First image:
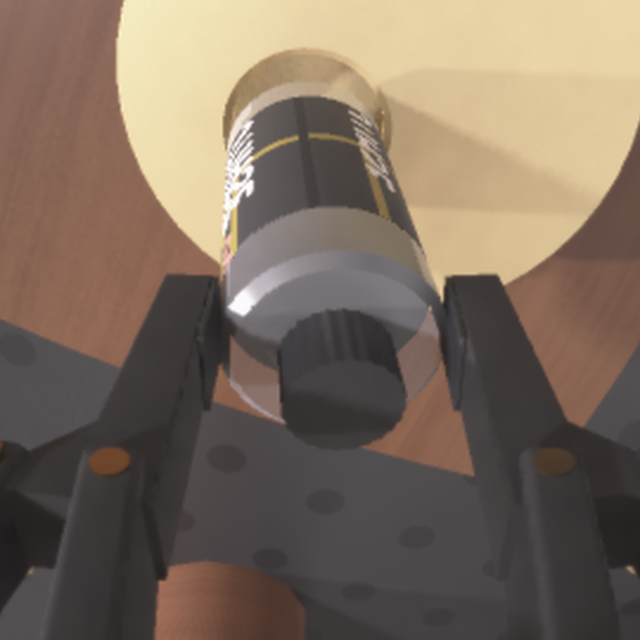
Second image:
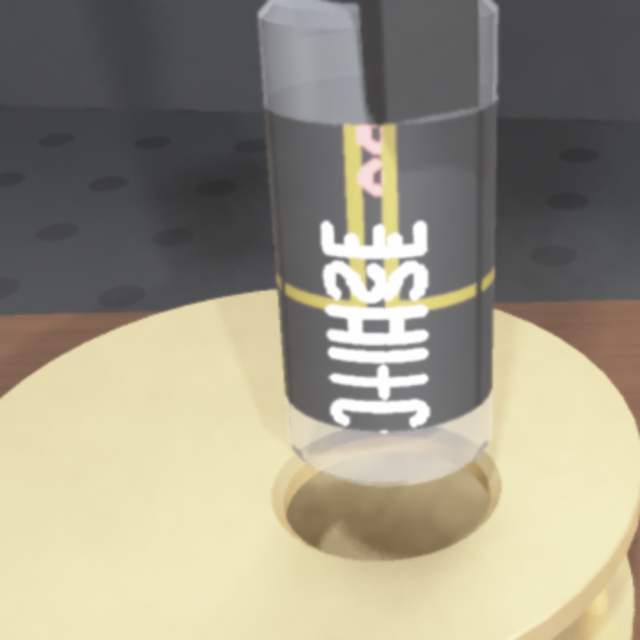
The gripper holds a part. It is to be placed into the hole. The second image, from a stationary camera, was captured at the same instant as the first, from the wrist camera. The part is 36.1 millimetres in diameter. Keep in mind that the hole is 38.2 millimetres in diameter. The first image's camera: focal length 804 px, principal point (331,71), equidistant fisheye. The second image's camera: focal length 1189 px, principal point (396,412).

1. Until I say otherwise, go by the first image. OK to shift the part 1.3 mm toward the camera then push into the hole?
No. Tilt the part's tail end 6° left and 3° toward the camera, pivoting on its leading end. Then make that move, and slide it straight in.

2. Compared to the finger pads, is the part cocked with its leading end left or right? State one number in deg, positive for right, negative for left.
-5
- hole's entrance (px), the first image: (307,130)
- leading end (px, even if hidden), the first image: (304,150)
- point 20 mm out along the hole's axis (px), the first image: (304,160)
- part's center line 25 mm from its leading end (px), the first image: (311,200)
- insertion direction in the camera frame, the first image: [0.00, -0.27, 0.96]
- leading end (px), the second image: (390,440)
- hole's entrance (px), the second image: (386,486)
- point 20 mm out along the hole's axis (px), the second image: (379,393)
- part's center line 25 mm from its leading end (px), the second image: (386,310)
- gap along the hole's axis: 10.0 mm
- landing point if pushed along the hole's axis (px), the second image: (393,485)
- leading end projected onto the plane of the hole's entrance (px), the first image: (305,135)

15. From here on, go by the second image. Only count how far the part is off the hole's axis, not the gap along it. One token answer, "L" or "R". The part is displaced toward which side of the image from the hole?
R

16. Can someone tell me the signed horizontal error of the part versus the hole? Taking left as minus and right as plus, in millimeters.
+1.3 mm
